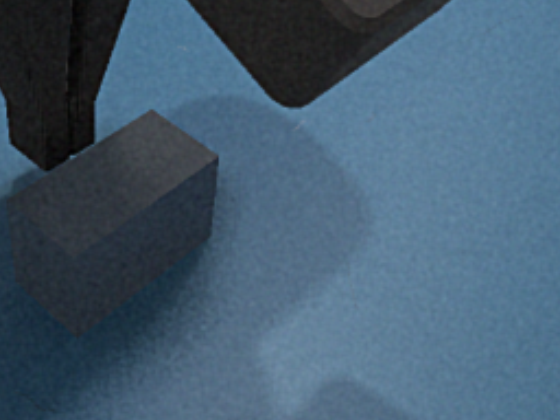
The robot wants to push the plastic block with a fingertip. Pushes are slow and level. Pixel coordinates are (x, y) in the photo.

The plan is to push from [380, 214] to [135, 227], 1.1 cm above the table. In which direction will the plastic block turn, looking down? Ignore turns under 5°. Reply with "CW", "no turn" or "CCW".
CCW
